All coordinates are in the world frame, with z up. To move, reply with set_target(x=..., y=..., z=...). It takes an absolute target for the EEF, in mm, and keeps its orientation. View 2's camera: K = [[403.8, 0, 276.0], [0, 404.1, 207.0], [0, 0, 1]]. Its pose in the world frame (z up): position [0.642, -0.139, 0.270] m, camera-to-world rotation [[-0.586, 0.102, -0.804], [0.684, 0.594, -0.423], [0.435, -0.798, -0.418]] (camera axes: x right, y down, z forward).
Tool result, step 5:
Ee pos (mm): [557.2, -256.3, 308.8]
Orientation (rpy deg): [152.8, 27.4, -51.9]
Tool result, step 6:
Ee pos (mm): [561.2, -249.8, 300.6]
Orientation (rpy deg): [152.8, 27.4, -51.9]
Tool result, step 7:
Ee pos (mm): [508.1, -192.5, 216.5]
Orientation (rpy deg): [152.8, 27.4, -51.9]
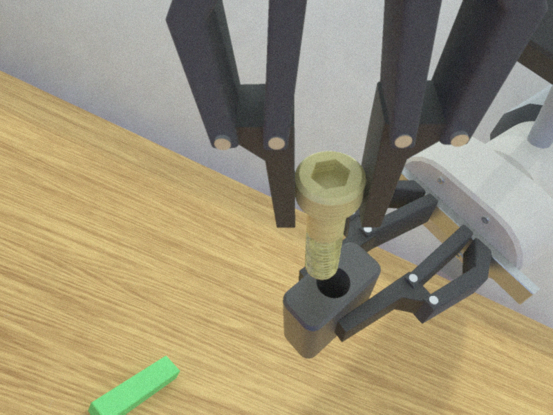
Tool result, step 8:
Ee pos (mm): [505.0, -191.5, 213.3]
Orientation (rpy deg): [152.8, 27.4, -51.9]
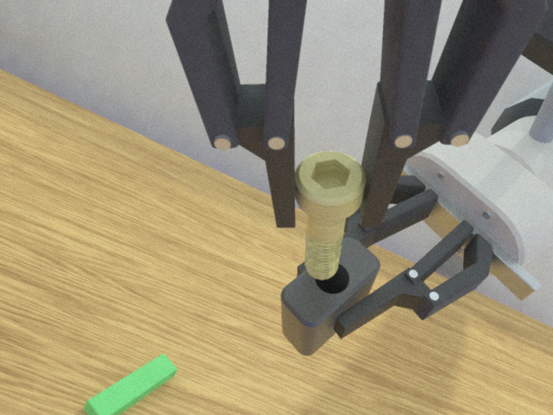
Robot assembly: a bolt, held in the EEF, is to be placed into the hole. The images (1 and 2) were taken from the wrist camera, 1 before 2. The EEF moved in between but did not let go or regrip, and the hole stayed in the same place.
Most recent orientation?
[152.8, 27.4, -51.9]
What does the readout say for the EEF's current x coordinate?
505.0
